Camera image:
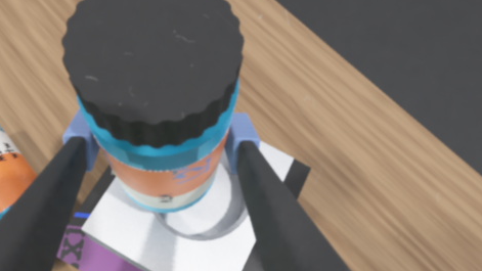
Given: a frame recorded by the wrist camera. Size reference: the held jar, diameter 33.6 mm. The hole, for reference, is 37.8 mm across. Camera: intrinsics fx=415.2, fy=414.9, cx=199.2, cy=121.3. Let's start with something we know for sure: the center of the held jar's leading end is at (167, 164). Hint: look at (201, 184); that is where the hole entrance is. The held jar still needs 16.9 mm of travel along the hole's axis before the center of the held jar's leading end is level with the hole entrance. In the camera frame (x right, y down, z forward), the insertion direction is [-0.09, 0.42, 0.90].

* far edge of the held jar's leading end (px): (175, 125)
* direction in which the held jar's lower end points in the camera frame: [-0.04, 0.39, 0.92]
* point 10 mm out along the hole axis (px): (203, 176)

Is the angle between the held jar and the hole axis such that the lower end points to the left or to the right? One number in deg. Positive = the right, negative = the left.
2

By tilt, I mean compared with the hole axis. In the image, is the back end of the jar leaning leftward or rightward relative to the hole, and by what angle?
Leftward, 2°
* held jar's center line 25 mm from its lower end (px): (164, 139)

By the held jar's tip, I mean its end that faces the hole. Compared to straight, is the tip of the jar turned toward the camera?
No

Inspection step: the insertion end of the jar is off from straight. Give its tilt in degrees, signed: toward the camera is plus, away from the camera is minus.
-2°
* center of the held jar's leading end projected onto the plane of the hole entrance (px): (166, 179)
